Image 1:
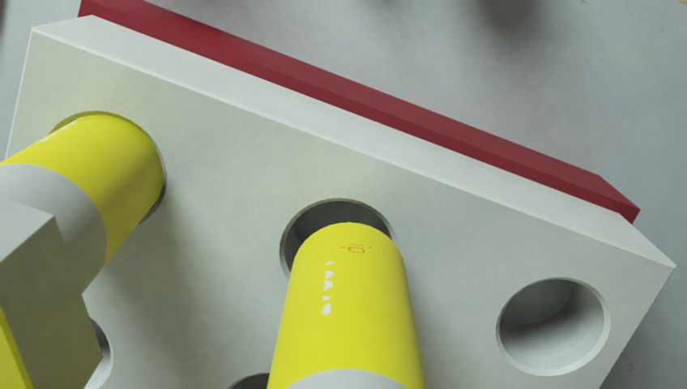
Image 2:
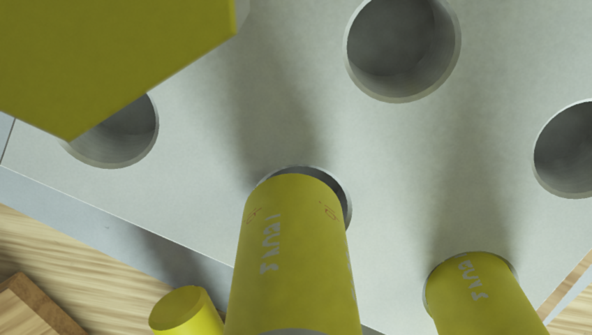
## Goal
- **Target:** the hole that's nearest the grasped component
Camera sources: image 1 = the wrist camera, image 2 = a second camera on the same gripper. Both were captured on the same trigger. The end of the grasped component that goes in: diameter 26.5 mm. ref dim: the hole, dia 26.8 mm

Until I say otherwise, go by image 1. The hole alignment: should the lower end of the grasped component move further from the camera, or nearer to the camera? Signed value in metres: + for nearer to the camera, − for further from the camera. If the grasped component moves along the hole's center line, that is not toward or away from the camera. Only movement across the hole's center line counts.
0.0020
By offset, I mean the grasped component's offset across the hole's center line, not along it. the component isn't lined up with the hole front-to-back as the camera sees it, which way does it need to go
forward, toward the camera
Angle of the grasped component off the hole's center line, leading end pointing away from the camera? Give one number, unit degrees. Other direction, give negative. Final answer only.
1
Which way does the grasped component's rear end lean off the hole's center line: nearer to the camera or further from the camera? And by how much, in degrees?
1° nearer
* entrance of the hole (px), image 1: (339, 254)
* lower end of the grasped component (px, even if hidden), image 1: (348, 271)
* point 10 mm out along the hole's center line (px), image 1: (338, 273)
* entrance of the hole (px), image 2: (300, 211)
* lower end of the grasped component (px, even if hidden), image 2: (292, 214)
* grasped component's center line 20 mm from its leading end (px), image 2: (292, 257)
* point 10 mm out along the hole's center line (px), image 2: (300, 229)
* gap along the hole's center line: 0.0055 m
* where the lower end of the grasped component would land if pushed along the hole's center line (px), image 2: (292, 204)
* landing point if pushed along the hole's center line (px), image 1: (348, 261)
